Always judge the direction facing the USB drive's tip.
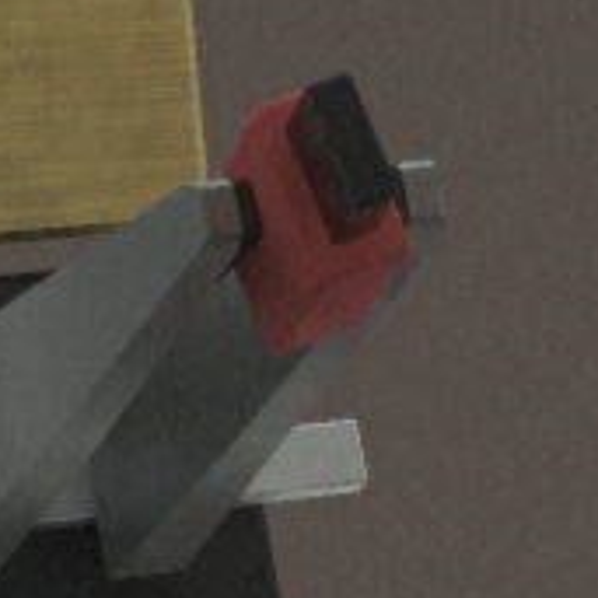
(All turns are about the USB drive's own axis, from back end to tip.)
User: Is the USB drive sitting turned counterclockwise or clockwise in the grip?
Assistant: counterclockwise
